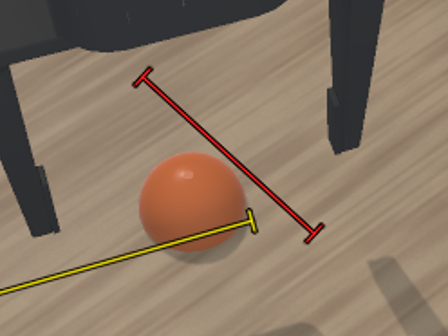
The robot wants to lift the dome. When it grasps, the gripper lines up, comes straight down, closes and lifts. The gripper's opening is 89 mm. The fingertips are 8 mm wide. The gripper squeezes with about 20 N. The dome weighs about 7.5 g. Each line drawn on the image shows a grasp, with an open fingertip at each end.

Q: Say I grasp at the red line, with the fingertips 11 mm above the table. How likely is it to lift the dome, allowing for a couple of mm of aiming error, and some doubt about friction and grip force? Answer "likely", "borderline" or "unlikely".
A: unlikely
